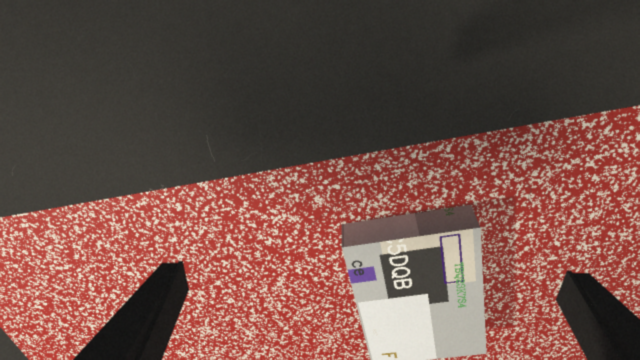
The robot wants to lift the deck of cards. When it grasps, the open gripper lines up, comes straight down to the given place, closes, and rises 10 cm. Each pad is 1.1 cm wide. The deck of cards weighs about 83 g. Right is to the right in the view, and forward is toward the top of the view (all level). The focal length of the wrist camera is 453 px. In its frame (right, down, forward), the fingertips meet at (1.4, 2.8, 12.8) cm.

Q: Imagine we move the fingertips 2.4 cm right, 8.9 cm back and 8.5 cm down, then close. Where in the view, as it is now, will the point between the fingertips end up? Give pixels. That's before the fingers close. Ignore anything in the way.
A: (396, 287)

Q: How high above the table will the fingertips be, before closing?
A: 0.4 cm

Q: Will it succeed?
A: Yes

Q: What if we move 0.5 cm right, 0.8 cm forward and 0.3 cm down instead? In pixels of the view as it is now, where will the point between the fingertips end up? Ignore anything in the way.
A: (389, 250)
